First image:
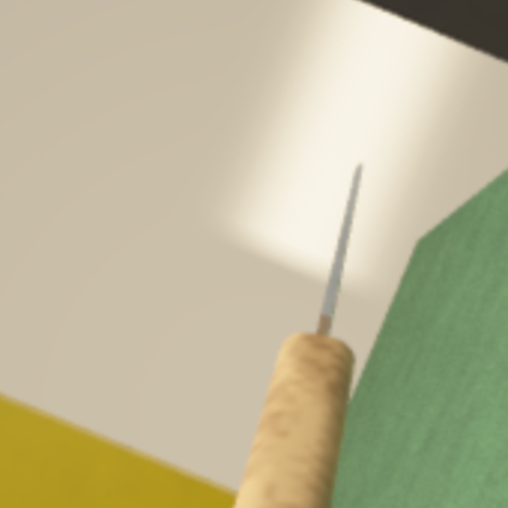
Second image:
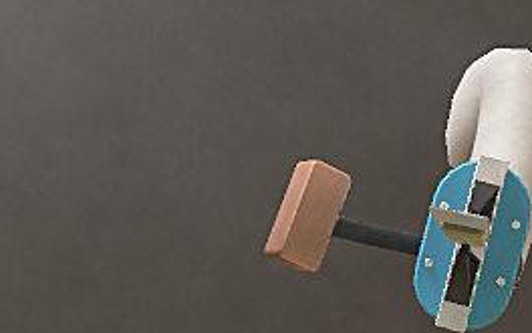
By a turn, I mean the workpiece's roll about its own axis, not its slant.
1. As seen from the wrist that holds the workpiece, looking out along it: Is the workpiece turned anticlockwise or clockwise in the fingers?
Clockwise
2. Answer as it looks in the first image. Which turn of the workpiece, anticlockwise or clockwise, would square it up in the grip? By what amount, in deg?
3.2° anticlockwise
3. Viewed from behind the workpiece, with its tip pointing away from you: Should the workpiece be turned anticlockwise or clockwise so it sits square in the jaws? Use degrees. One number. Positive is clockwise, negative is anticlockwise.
-3.2
